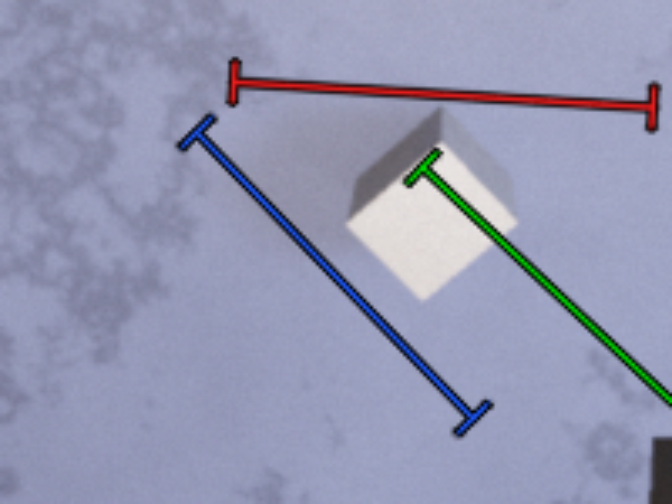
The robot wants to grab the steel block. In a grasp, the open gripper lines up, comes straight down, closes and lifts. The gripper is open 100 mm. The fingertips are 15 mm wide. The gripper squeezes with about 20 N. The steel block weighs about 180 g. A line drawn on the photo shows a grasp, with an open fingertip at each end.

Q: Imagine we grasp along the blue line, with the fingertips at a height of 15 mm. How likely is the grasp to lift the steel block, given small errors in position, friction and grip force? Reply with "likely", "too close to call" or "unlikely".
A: unlikely
